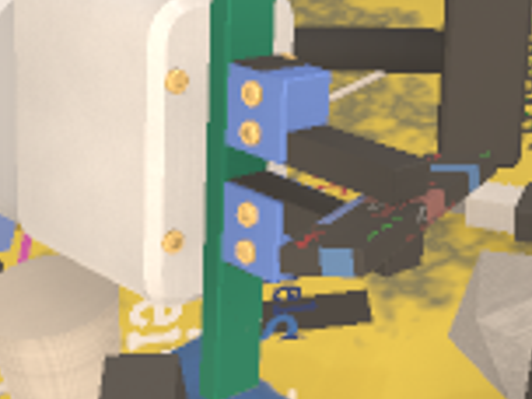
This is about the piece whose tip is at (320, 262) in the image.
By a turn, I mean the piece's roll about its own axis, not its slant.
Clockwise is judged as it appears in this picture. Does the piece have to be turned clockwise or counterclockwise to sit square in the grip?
clockwise
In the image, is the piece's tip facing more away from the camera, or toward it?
toward
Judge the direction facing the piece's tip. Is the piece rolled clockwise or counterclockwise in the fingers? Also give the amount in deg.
counterclockwise, 11°
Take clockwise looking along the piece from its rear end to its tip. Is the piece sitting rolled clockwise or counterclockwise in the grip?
clockwise
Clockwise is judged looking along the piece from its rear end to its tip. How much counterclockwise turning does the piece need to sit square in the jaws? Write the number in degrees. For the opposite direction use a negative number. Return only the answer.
11
